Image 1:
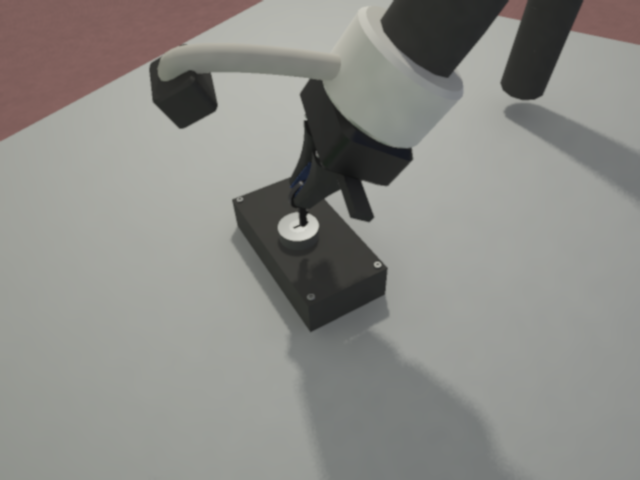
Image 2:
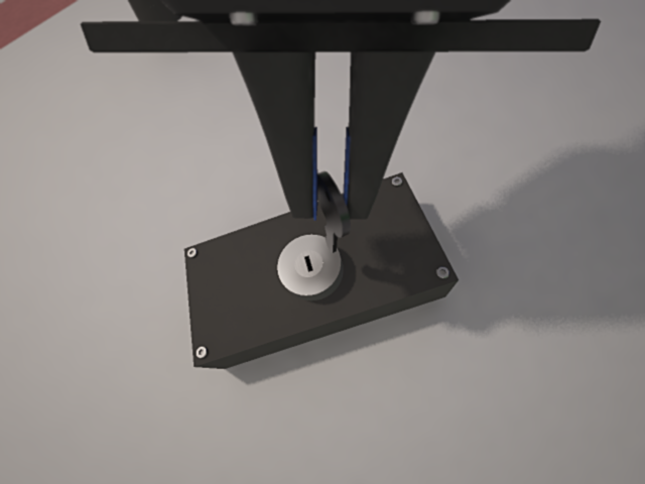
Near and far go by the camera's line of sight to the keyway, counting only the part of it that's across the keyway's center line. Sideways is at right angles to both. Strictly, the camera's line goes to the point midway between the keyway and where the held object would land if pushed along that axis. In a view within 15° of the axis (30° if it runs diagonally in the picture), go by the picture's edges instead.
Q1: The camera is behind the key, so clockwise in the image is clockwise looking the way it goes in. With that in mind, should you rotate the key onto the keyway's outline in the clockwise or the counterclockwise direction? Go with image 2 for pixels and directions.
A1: Rotate it in the clockwise direction.
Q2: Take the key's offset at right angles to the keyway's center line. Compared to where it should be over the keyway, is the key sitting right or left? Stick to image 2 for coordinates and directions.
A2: right
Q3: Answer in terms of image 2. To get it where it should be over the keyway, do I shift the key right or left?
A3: left
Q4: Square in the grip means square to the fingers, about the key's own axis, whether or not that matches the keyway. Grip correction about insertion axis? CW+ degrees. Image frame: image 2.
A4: +27°
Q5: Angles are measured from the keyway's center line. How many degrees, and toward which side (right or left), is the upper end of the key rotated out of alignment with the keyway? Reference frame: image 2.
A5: 8° to the right
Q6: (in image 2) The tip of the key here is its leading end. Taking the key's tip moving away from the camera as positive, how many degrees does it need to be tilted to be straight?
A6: -5°
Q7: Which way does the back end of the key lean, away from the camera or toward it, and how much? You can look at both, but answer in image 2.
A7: Toward the camera, 5 degrees.
